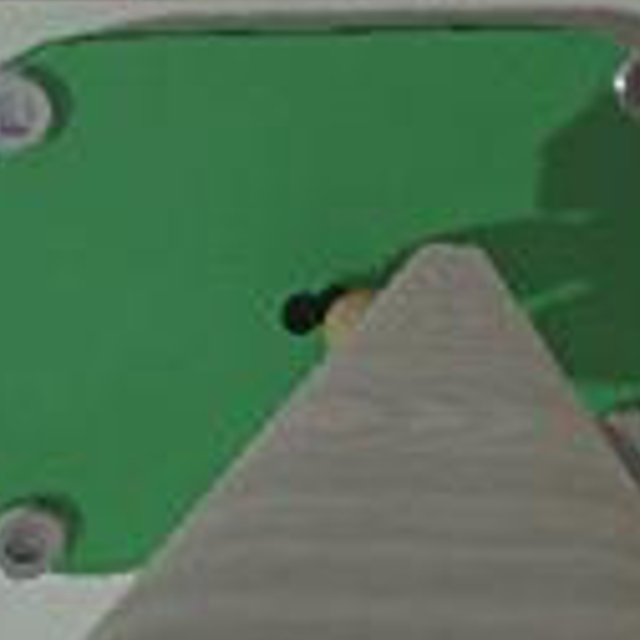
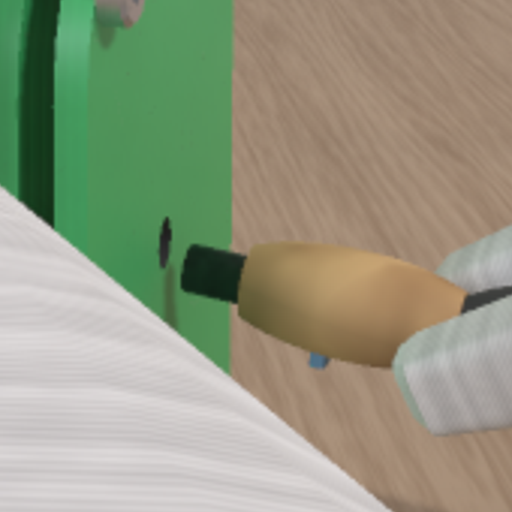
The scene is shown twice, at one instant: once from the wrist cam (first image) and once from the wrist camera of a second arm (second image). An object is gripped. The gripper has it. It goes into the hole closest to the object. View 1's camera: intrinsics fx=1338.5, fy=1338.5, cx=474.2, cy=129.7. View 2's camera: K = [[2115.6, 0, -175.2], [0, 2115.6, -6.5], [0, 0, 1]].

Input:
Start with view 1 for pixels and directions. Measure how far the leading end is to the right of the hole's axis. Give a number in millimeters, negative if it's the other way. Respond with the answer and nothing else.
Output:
2.3

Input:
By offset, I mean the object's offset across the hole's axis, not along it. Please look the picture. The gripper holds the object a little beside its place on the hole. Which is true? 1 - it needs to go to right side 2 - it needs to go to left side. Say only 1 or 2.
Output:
2

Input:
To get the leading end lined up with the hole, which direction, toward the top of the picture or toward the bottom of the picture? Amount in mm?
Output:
Down, 1.1 mm

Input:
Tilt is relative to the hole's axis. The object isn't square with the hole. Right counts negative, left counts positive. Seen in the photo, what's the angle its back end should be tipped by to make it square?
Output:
6°

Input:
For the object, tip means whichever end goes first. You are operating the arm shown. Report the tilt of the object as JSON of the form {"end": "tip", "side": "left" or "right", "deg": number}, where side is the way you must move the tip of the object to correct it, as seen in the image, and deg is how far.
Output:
{"end": "tip", "side": "right", "deg": 6}
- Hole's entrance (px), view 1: (302, 313)
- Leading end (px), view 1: (331, 304)
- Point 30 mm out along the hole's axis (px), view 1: (429, 436)
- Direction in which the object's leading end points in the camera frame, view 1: [-0.51, -0.24, 0.82]
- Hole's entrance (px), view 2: (165, 243)
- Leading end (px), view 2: (188, 267)
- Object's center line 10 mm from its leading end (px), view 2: (313, 296)
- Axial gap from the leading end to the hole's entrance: 1.6 mm
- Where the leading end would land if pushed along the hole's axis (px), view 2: (168, 265)
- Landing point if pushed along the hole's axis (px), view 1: (325, 299)

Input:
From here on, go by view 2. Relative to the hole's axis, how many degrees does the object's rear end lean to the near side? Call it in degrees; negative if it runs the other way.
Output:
2

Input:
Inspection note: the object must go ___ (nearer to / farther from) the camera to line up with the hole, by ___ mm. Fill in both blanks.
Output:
Nearer to, 1.9 mm

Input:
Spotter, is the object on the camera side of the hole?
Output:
No
